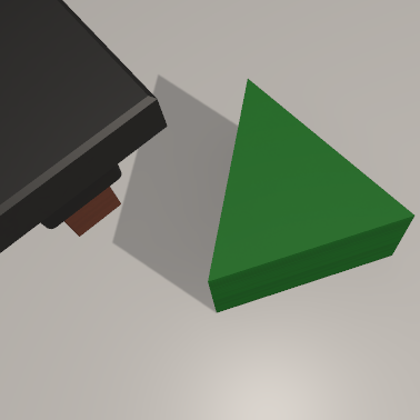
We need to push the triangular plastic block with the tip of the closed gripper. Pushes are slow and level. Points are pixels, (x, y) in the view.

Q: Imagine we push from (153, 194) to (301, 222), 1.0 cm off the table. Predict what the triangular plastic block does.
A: It slides along with almost no turn.

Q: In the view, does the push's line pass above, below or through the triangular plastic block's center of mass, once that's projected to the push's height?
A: Through it

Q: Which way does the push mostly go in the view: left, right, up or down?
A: right
